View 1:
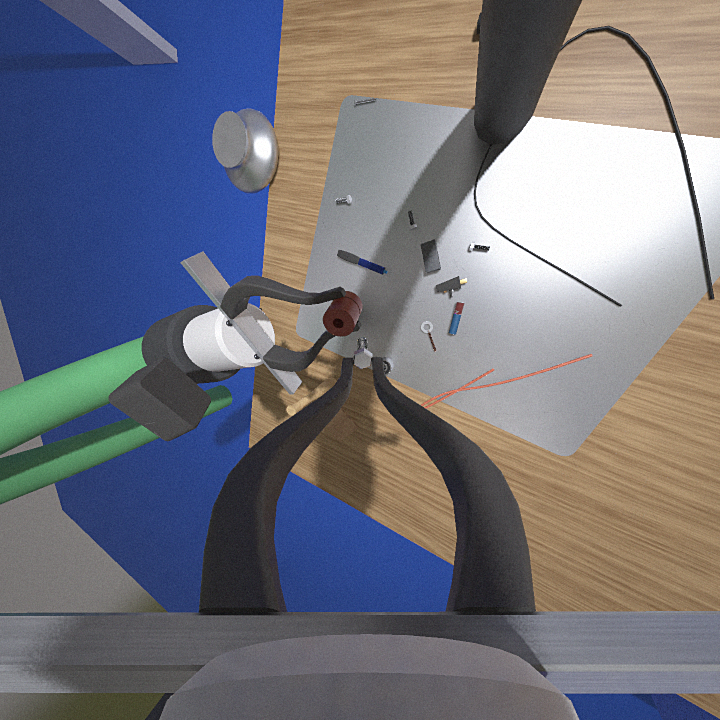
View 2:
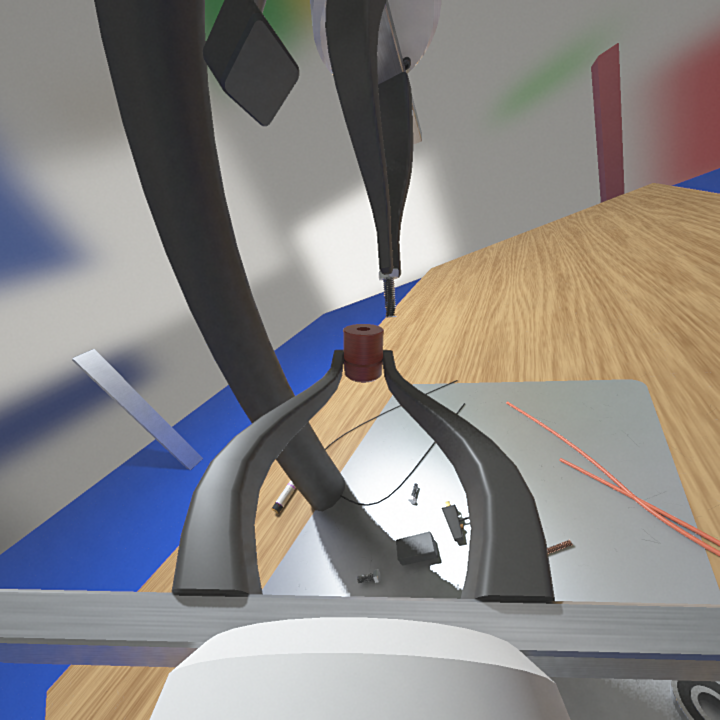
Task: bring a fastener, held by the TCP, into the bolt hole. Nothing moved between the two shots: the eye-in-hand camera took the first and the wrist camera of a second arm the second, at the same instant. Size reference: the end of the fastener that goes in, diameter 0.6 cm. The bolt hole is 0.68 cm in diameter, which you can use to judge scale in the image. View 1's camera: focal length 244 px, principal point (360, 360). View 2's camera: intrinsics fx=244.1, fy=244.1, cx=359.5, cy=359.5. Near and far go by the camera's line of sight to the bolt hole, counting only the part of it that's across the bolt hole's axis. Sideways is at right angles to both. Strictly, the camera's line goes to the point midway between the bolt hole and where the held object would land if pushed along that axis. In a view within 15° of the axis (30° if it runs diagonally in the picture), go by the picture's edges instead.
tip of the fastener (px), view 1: (362, 341)
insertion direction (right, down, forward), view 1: [0.21, -0.64, 0.74]

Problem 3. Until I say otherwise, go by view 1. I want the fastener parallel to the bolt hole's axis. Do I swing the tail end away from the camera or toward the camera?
away

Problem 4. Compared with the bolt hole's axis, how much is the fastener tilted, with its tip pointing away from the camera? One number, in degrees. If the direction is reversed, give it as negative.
14.8
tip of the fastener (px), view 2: (391, 317)
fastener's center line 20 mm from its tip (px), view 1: (362, 357)
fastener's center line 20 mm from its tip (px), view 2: (388, 276)
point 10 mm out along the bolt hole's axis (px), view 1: (333, 332)

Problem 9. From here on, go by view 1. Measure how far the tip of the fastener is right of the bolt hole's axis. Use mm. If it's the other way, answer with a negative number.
17.2

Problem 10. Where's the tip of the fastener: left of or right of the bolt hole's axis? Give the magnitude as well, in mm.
right, 17.2 mm
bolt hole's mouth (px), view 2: (363, 328)
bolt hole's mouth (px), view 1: (338, 323)

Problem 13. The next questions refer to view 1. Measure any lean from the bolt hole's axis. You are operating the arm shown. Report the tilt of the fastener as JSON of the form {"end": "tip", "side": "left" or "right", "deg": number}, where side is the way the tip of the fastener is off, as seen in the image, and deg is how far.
{"end": "tip", "side": "left", "deg": 7.2}

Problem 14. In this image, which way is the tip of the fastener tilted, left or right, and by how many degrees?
Left, 7.2 degrees
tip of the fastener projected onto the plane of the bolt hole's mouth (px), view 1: (363, 338)
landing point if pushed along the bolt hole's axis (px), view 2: (390, 323)
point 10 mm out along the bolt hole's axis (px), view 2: (363, 307)

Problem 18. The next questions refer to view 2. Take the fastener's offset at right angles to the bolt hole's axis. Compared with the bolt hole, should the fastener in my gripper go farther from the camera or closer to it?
It should go closer to the camera.

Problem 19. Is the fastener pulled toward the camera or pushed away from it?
pushed
